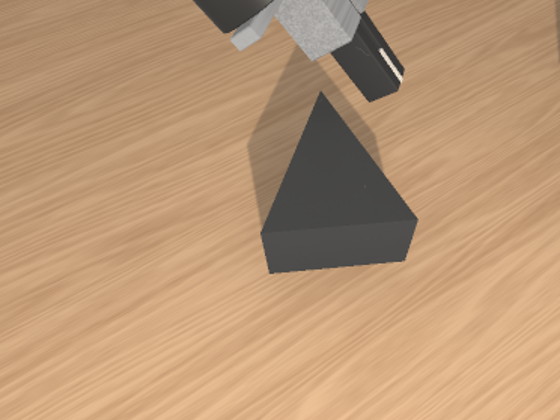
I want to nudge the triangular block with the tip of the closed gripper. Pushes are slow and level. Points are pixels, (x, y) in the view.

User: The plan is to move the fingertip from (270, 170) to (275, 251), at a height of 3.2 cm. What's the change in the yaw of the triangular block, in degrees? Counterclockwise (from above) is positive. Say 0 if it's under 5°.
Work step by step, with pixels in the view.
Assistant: In the view, it goes mostly down.
The center of mass is at (332, 199). Projected to the push's height, it's at (332, 183).
The push's line passes left of the center of mass.
Pushing down, left of the center of mass, turns it counterclockwise.
Answer: 15
